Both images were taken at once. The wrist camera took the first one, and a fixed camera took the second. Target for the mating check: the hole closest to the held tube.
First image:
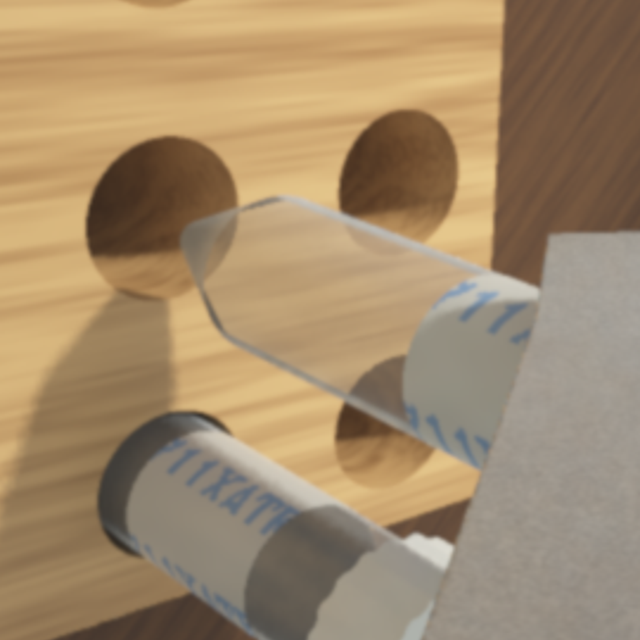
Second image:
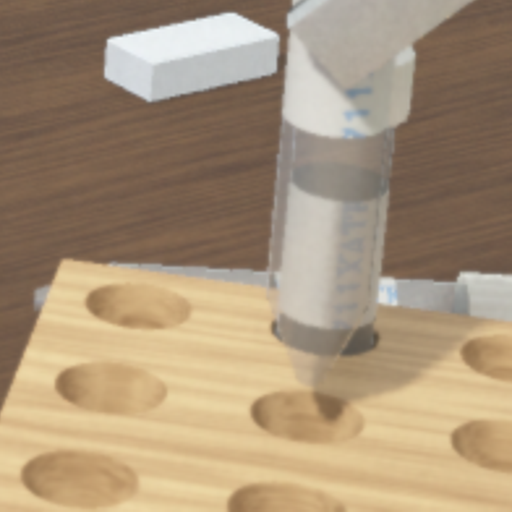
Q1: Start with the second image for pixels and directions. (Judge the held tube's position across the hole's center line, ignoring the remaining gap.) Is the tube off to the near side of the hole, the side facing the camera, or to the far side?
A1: far
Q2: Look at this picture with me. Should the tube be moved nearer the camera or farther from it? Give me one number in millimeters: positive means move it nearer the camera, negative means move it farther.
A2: +0.6 mm
